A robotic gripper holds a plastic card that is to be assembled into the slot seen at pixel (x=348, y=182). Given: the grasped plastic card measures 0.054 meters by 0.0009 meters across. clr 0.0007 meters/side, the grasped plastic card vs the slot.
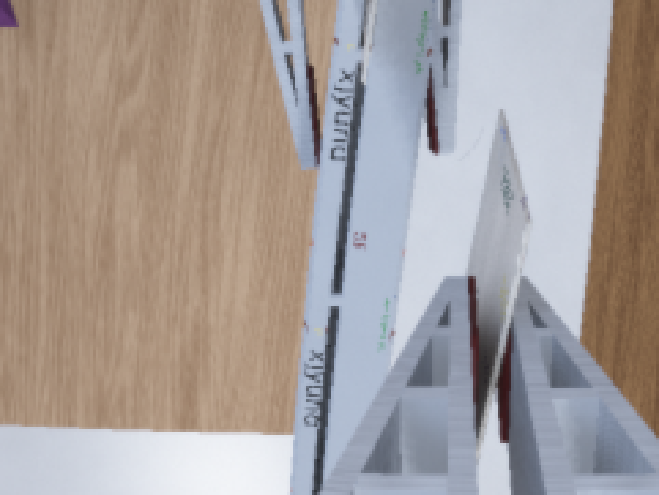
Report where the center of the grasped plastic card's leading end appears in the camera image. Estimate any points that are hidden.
(477, 225)
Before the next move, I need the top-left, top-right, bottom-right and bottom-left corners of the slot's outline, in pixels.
(357, 62), (368, 63), (341, 295), (331, 294)
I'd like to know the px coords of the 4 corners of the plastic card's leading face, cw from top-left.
(498, 114), (502, 115), (458, 328), (454, 328)
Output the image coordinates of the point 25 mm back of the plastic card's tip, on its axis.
(480, 261)
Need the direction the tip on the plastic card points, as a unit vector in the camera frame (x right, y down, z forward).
[-0.01, -0.30, 0.95]
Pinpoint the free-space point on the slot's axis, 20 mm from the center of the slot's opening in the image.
(346, 206)
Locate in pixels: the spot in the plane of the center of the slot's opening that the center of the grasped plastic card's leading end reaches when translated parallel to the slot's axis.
(474, 215)
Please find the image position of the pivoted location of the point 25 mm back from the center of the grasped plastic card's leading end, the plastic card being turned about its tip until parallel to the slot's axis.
(490, 262)
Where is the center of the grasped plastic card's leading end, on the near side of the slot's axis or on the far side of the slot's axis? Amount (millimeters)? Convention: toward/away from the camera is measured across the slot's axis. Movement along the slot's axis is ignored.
12.5 mm to the far side
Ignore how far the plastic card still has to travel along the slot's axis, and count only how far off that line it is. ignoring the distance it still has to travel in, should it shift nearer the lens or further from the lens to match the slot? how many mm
nearer the lens, 12.5 mm
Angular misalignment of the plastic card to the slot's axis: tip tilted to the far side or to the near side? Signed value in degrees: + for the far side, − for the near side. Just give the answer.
1
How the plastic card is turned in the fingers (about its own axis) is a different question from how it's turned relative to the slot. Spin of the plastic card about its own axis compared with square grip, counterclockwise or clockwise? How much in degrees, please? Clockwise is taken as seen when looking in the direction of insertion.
10° clockwise
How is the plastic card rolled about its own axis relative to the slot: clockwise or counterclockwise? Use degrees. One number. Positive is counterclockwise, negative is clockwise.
-3
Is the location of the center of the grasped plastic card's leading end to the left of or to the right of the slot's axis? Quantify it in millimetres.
27.4 mm right
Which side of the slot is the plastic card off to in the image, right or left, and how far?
Right, 27.4 mm
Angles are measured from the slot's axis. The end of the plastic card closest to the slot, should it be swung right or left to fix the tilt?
It should be swung left.
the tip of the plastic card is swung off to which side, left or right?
right
